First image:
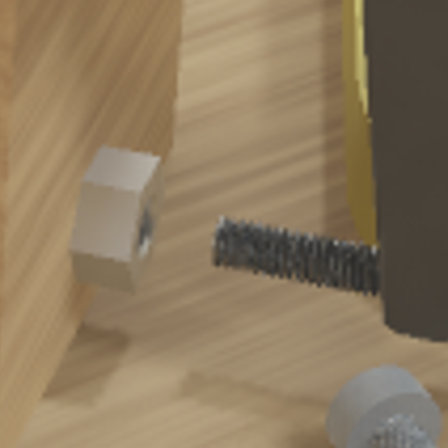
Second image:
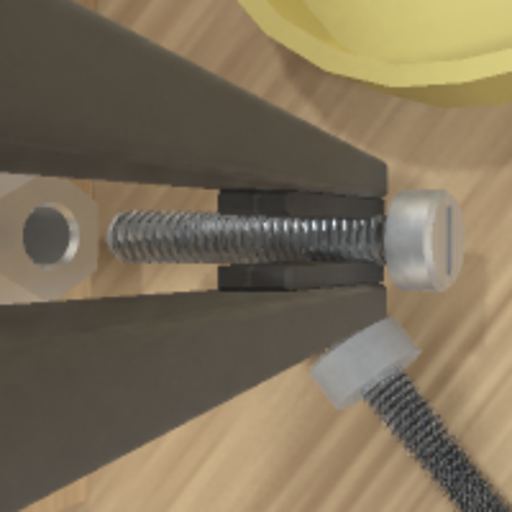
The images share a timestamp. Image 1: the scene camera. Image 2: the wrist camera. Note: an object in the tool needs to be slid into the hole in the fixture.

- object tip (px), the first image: [217, 240]
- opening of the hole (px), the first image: [147, 225]
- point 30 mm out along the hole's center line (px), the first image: [410, 278]
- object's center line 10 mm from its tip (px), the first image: [304, 257]
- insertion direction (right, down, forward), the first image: [-0.95, -0.21, 0.24]
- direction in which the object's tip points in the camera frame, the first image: [-0.95, -0.21, 0.23]
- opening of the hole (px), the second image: [52, 236]
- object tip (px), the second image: [124, 236]
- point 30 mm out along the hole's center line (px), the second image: [320, 239]
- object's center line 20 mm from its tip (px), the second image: [303, 238]
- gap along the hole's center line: 8.0 mm
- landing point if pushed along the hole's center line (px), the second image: [53, 235]
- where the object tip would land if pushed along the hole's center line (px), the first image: [147, 226]

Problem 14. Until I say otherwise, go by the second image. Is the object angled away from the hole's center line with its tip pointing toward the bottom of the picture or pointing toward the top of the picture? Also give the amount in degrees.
0°
